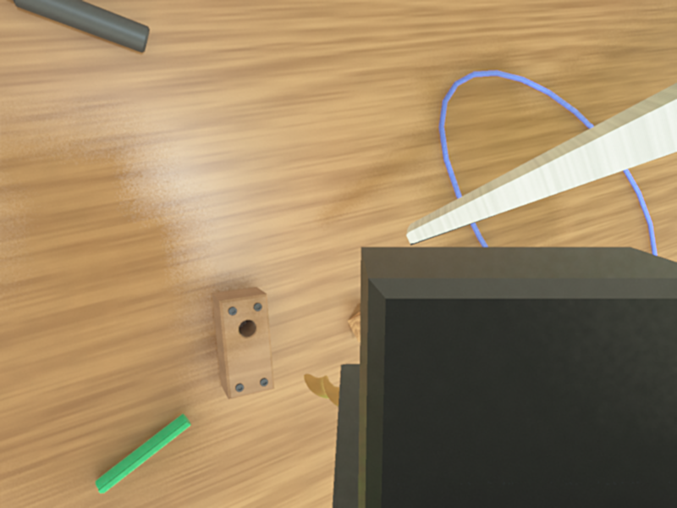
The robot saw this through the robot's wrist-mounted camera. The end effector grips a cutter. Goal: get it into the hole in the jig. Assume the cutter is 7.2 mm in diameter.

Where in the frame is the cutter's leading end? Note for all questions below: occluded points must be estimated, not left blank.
(311, 380)
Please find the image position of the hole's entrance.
(247, 328)
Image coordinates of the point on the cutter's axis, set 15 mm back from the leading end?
(328, 388)
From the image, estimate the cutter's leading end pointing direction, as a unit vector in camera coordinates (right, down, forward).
[-0.40, 0.07, 0.91]
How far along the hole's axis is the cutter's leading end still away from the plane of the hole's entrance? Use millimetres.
74.3 mm
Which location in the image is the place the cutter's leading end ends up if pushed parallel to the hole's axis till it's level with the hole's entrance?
(257, 327)
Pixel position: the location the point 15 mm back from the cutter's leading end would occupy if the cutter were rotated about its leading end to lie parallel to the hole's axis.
(328, 396)
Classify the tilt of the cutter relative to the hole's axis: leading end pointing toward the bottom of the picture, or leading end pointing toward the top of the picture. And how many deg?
10 deg down
